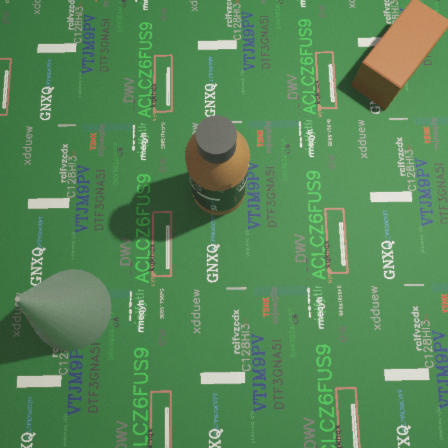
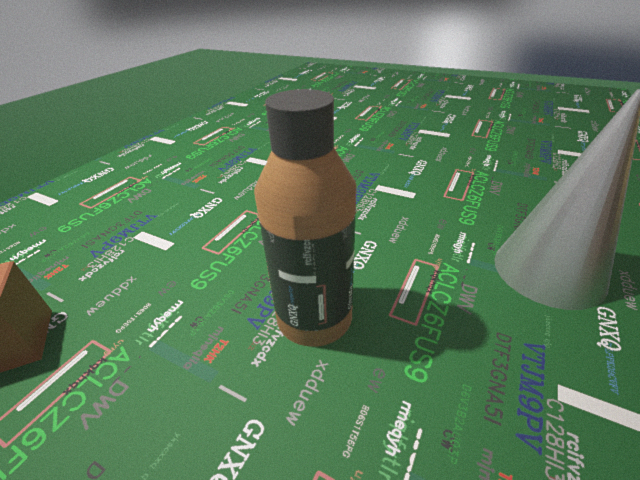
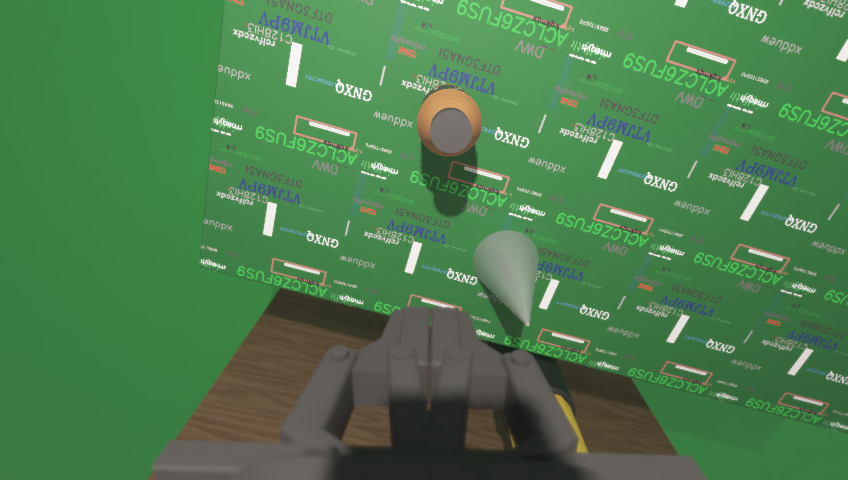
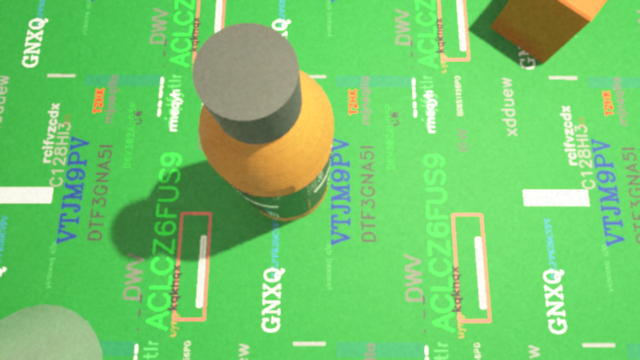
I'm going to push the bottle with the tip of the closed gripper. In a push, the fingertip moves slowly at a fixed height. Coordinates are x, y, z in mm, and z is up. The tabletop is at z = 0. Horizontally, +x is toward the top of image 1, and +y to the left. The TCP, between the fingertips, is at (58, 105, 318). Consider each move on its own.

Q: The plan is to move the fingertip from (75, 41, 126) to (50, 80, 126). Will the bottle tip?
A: Yes.

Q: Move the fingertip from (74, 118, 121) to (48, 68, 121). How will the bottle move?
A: It starts to tip over.

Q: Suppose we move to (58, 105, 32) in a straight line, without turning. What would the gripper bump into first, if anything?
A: The bottle

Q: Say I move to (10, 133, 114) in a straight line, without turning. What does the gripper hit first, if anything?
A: Nothing

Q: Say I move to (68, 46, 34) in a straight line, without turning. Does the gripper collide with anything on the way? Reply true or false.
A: true

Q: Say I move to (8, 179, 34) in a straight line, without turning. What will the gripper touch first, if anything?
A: Nothing
